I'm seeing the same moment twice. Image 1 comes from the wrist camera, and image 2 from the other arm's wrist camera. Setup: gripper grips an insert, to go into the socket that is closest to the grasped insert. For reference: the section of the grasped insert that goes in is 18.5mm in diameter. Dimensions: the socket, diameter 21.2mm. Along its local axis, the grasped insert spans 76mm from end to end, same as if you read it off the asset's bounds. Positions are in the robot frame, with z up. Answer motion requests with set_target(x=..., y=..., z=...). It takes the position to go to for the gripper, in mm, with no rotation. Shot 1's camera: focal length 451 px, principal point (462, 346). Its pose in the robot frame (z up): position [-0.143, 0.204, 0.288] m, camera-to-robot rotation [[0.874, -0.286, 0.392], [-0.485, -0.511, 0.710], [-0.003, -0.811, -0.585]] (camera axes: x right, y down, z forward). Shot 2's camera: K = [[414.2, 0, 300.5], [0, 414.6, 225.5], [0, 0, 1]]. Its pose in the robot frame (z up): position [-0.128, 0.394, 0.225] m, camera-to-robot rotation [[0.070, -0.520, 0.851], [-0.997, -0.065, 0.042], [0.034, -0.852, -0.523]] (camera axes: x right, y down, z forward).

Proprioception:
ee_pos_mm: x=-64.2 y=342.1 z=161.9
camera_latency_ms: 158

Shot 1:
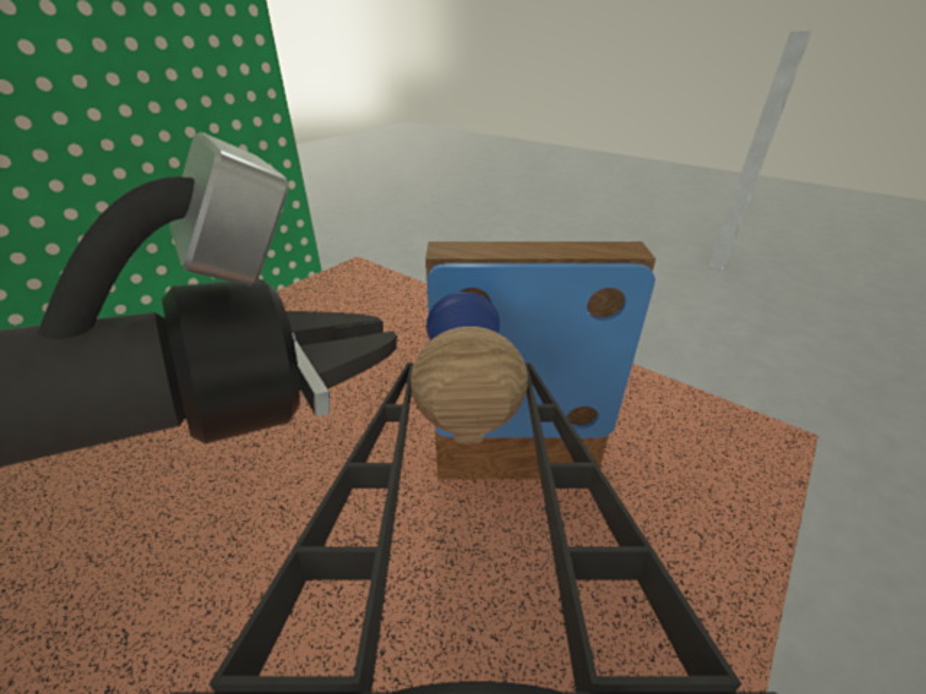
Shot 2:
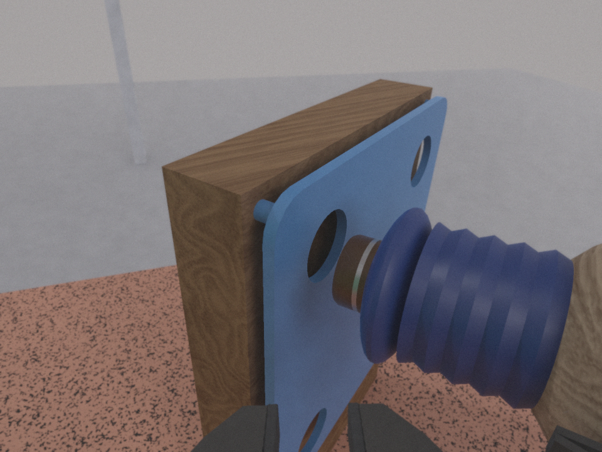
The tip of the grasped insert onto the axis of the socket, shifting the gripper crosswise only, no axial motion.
set_target(x=-59.4, y=339.4, z=162.2)
